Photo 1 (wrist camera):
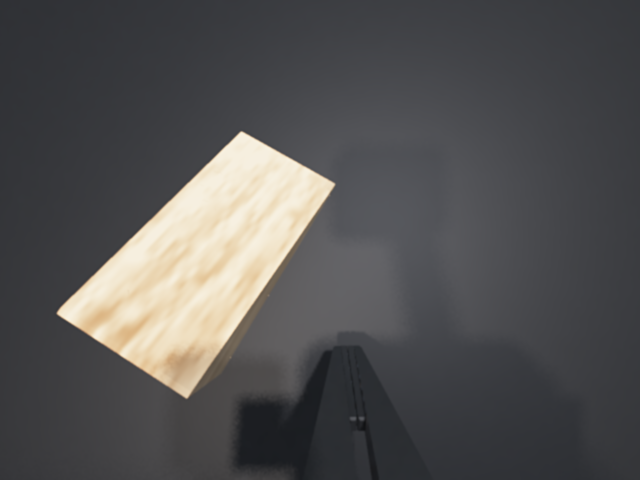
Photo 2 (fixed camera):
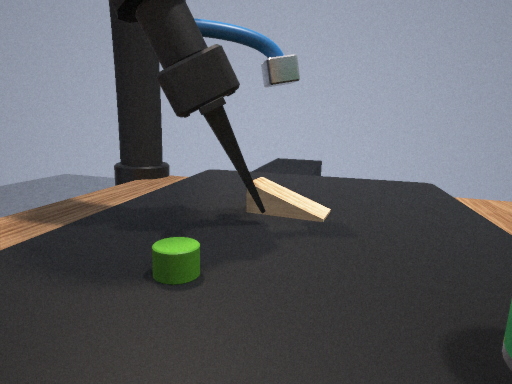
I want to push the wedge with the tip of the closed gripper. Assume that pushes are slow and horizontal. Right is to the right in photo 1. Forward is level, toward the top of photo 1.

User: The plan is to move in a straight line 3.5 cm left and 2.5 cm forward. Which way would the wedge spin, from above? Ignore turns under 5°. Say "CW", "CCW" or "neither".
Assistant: CCW

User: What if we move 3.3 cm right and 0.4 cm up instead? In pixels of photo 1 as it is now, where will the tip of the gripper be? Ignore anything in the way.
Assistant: (447, 351)

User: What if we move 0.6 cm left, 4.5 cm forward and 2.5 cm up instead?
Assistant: (330, 200)

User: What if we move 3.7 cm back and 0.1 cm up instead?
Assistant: (348, 471)

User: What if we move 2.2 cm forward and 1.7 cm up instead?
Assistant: (350, 281)
